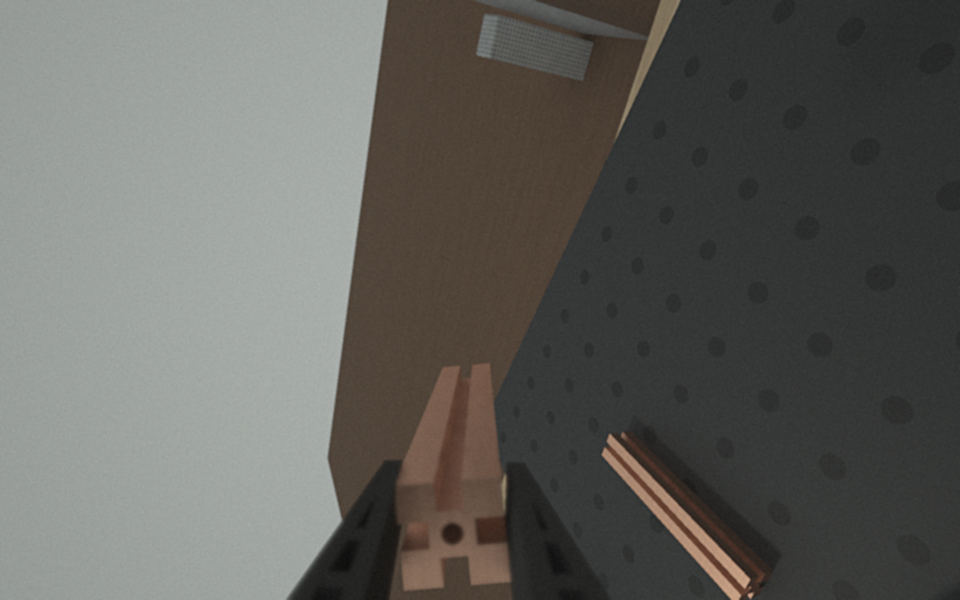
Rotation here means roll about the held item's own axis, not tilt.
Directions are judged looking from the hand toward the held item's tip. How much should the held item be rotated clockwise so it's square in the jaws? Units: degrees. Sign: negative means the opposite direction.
6.9

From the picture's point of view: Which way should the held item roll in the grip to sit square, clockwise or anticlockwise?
clockwise

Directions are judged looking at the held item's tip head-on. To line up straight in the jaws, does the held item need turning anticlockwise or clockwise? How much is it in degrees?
anticlockwise, 6.9°

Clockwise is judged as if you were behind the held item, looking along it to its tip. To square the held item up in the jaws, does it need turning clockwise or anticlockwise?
clockwise
